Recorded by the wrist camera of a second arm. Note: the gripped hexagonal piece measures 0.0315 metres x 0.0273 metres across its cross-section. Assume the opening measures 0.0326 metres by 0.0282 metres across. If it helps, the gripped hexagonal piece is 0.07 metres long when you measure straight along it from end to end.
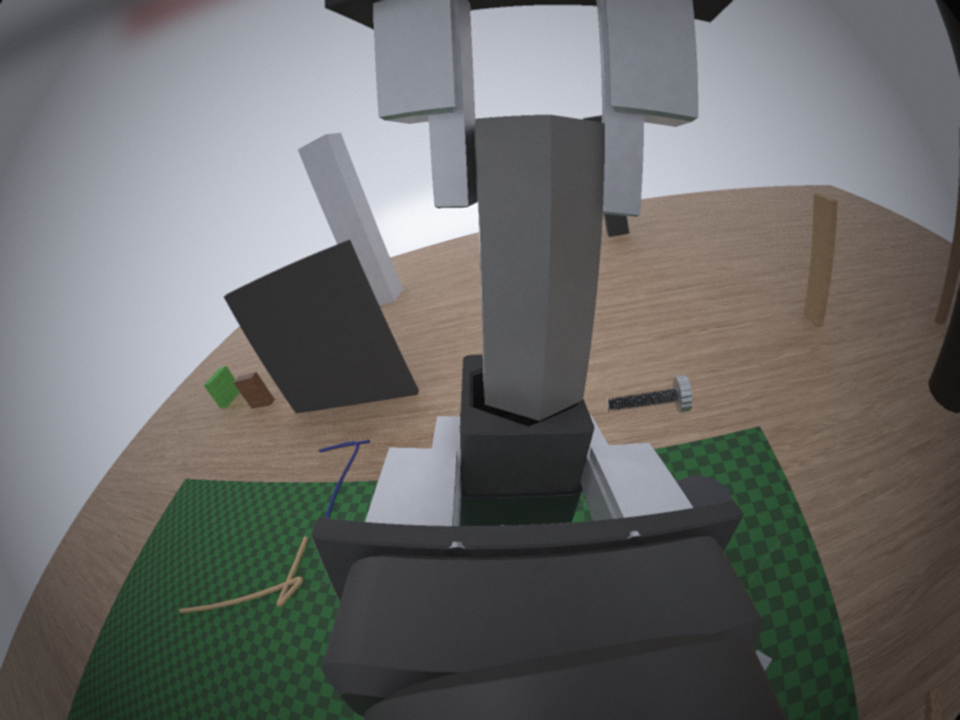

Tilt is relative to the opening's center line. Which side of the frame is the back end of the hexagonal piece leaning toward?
Left
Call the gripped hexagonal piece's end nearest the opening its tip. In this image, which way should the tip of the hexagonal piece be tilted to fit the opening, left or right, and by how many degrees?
Left, 2 degrees
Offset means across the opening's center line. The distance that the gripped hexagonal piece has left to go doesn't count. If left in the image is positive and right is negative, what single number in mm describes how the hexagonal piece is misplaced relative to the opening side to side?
-3 mm
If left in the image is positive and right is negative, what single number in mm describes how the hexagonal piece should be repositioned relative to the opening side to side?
+3 mm
